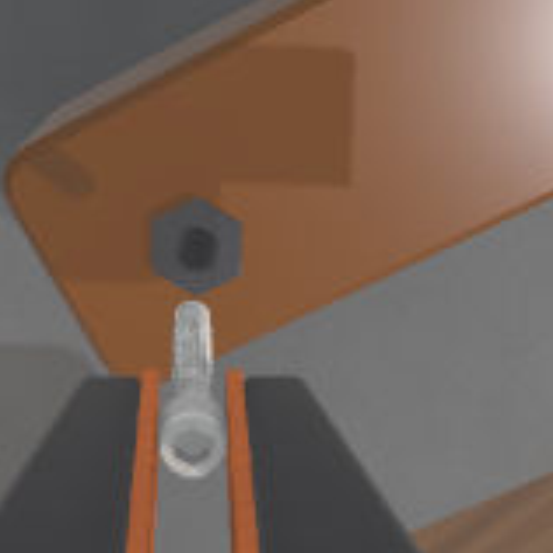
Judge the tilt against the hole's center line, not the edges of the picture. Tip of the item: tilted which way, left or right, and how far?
6° to the left
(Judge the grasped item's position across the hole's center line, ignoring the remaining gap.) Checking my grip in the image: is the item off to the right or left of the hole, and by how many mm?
Right, 2 mm
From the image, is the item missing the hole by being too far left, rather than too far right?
No
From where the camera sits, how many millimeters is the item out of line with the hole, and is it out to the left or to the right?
2 mm, to the right
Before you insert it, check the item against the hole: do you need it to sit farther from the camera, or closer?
Closer
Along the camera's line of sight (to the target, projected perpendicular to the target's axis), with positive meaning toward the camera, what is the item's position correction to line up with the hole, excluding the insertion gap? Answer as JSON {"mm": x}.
{"mm": 3}
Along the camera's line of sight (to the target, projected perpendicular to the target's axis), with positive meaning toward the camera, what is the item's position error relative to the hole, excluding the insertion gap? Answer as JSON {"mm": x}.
{"mm": -3}
